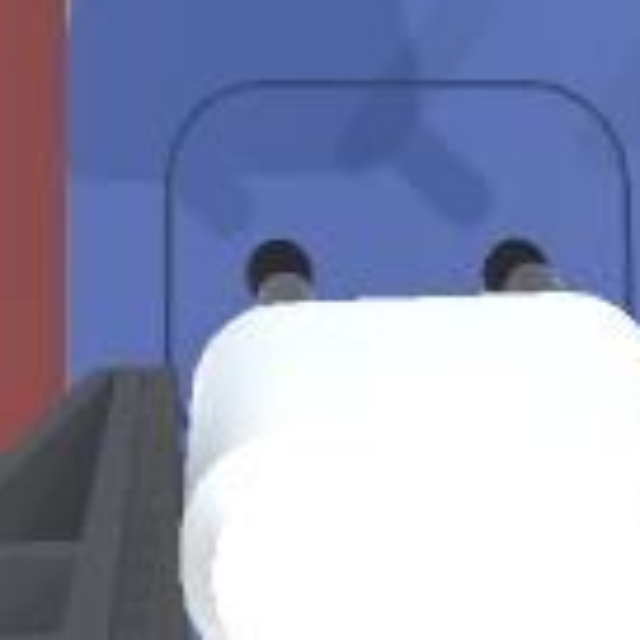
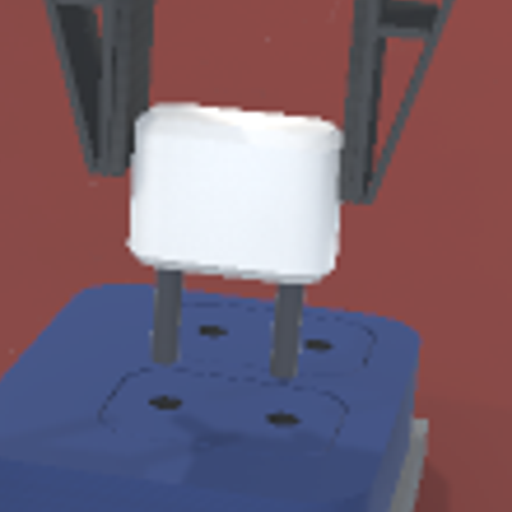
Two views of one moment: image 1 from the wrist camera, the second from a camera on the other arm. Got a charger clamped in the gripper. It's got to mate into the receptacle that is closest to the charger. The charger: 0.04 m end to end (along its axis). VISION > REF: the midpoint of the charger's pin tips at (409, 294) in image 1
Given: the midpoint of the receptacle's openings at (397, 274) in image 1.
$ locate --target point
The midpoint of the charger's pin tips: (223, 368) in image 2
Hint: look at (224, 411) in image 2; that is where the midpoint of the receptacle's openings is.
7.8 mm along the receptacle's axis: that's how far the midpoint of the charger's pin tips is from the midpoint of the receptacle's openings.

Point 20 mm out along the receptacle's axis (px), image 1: (415, 383)
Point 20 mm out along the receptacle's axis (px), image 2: (233, 292)
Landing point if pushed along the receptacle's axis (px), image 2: (220, 414)
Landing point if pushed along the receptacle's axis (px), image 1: (402, 256)
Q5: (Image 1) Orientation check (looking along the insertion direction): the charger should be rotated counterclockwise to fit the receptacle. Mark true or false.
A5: False
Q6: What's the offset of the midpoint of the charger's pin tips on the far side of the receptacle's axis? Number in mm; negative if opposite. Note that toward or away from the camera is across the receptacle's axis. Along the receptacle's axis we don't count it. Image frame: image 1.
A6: -1
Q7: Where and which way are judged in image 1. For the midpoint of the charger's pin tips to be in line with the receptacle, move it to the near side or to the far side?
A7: Far side
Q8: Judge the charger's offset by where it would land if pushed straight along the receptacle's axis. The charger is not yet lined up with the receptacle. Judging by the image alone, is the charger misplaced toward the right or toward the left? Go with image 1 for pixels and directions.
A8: Toward the right
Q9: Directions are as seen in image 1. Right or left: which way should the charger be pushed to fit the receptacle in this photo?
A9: It should be pushed to the left.
